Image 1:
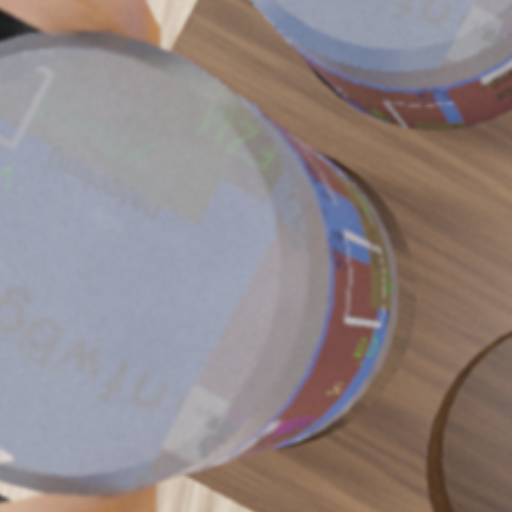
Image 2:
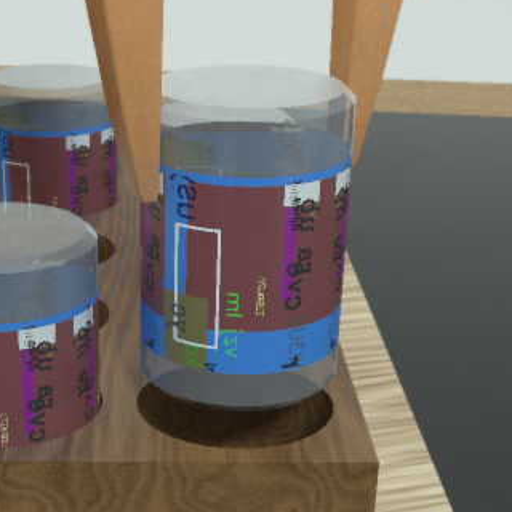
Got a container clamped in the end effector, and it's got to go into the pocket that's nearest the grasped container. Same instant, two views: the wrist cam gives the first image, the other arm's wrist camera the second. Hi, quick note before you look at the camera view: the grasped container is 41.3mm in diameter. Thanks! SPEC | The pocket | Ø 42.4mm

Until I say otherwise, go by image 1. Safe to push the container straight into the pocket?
Yes. It's lined up and straight, so guide it straight in.
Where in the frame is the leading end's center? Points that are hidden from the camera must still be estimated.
(244, 293)
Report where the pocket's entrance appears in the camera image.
(261, 295)
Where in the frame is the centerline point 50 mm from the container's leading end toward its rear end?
(110, 270)
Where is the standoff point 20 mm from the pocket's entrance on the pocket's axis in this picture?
(223, 289)
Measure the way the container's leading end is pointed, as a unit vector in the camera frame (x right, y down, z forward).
[0.01, -0.03, 1.00]
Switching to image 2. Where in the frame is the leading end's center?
(237, 371)
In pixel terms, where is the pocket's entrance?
(234, 402)
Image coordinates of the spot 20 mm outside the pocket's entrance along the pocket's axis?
(237, 316)
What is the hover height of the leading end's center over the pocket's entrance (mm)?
7.5 mm
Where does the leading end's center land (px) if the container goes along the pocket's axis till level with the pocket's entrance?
(236, 403)
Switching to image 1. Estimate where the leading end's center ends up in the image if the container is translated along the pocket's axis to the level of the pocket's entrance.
(258, 296)
